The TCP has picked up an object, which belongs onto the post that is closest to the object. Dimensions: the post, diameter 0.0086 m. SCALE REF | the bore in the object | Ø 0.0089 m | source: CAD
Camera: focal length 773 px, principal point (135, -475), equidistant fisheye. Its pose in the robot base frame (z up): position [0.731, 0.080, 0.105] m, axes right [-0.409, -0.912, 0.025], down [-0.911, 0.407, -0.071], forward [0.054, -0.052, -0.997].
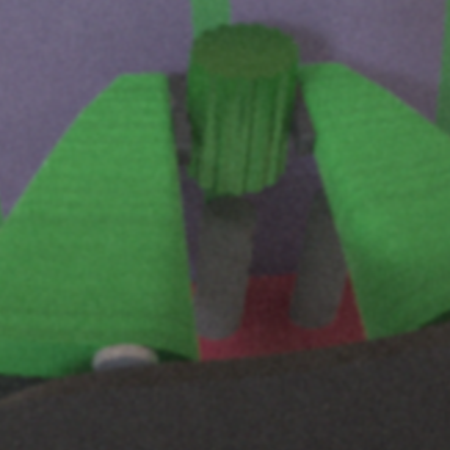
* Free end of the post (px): (229, 207)
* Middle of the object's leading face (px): (234, 162)
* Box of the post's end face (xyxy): [210, 195, 249, 220]
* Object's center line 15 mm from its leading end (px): (241, 90)
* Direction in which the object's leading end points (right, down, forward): [-0.01, 1.00, -0.07]
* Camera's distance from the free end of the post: 13.6 cm
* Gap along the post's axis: 0.011 m
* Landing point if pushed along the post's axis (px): (229, 208)
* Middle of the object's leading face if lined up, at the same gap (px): (234, 162)
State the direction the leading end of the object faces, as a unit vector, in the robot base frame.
[-0.91, 0.42, 0.00]
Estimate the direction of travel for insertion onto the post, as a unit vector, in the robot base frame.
[-0.91, 0.42, 0.00]
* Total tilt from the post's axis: 0.2°
